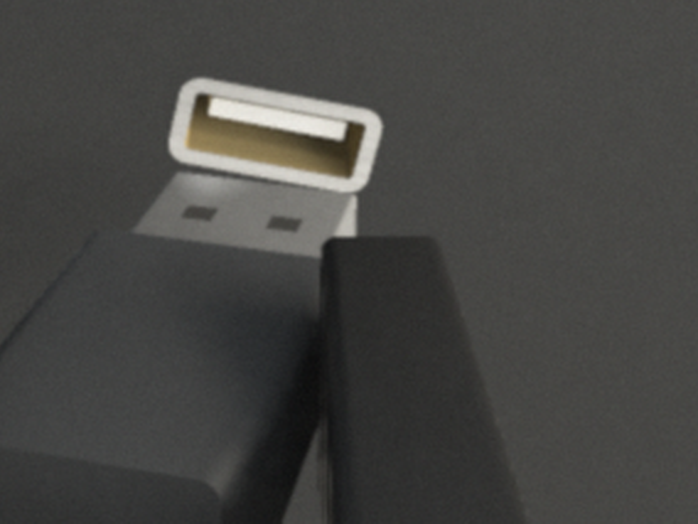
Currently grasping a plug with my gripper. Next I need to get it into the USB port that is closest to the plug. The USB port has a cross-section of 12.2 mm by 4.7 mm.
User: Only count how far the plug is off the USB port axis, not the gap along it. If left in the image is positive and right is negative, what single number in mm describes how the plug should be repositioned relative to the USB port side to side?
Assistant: -0.8 mm

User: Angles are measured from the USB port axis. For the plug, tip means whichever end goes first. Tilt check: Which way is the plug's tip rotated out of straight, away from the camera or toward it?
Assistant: The tip is rotated 11° away from the camera.

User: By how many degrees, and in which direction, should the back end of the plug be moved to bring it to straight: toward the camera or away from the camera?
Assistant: 11°, away from the camera

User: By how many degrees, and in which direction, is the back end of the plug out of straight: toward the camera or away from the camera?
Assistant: 11°, toward the camera

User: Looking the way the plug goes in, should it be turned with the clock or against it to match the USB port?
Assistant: With it

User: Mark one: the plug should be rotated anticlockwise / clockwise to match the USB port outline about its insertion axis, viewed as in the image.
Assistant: clockwise

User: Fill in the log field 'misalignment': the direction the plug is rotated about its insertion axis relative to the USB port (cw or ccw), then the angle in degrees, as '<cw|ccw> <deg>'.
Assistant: ccw 12

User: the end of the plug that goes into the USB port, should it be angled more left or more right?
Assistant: left

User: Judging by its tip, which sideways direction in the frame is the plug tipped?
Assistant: Right

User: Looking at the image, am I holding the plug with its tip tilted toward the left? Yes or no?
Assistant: No
